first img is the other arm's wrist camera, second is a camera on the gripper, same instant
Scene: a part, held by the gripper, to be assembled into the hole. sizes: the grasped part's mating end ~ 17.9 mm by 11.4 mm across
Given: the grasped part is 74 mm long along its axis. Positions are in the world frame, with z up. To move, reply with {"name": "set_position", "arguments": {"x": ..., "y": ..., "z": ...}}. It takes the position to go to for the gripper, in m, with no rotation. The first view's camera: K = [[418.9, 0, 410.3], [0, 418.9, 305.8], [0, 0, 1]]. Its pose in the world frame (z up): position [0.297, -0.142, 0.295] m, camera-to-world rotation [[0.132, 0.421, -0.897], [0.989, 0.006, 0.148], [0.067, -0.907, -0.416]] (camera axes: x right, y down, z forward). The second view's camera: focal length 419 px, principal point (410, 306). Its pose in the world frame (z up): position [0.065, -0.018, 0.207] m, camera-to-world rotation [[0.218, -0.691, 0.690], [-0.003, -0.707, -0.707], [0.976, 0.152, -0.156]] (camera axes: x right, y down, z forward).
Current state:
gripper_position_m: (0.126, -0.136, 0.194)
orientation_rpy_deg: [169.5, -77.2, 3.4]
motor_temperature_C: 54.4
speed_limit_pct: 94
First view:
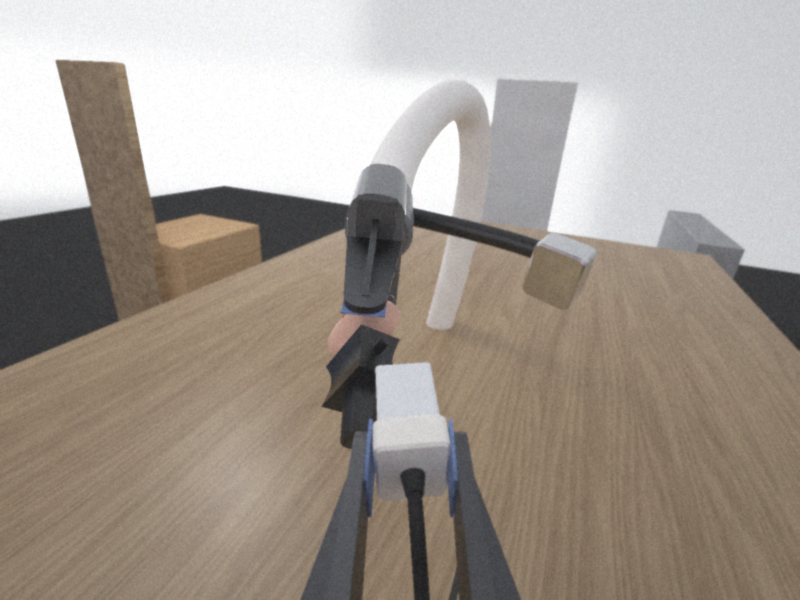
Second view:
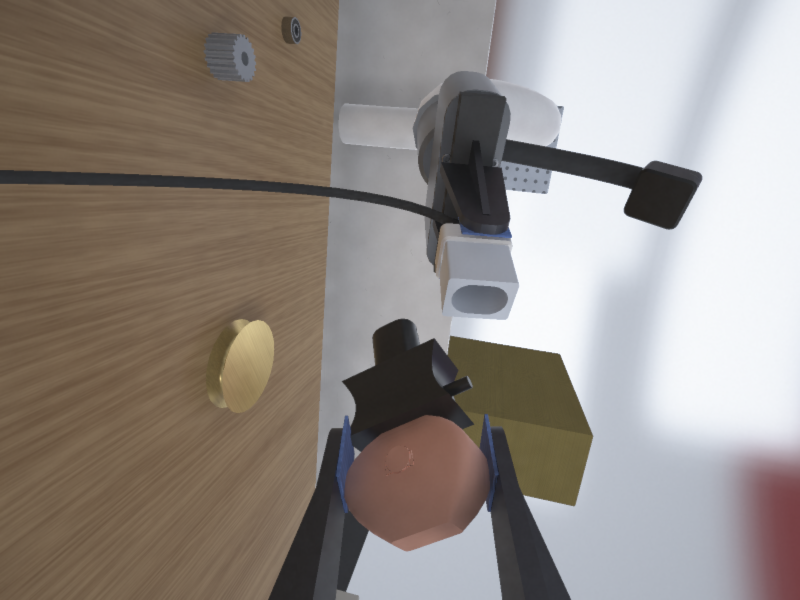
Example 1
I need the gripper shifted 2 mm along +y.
{"name": "set_position", "arguments": {"x": 0.126, "y": -0.134, "z": 0.194}}
